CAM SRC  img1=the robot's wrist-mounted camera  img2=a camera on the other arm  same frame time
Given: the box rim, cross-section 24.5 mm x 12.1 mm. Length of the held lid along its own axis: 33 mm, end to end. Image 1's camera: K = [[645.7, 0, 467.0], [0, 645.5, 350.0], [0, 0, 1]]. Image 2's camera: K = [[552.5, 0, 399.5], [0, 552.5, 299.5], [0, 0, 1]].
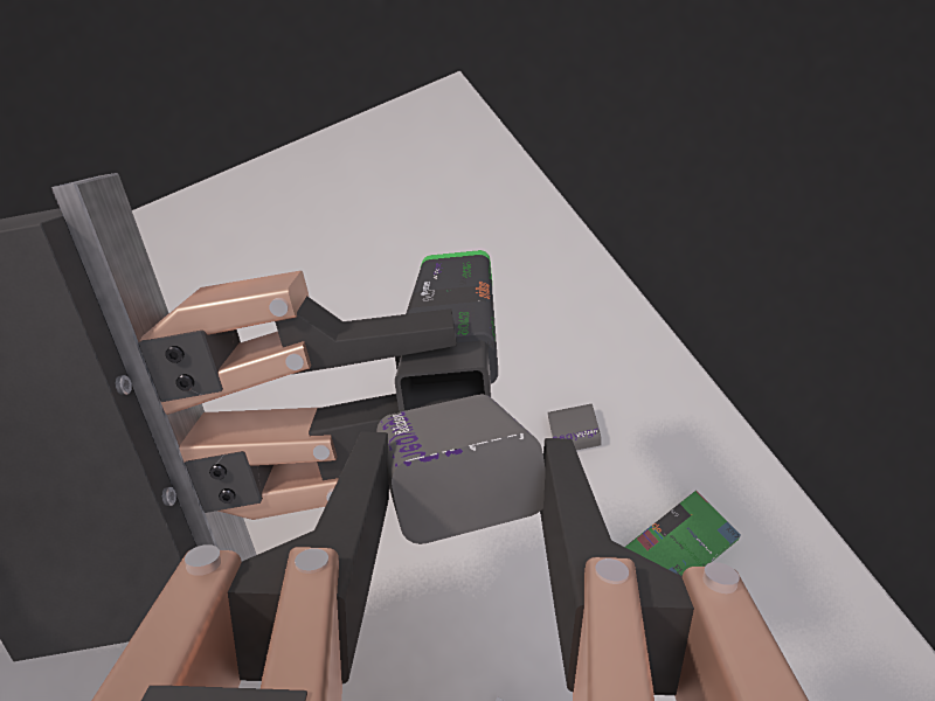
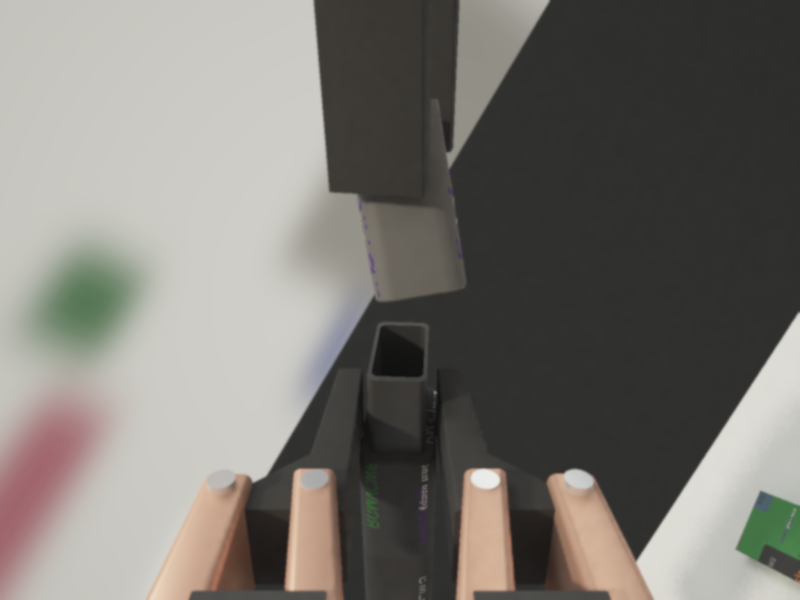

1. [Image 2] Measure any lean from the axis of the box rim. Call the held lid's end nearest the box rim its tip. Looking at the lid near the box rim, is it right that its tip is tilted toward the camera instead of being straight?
Yes
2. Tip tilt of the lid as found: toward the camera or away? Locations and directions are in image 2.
As found, the tip is tilted 15° toward the camera.
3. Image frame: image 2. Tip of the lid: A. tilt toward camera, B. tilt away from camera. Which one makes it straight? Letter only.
B
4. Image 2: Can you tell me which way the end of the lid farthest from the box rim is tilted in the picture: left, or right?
Left
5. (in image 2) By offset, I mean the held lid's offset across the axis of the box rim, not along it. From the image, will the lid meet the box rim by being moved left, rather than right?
Yes
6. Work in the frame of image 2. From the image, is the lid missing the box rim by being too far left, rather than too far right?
No
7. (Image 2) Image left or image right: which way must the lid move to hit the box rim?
Image left
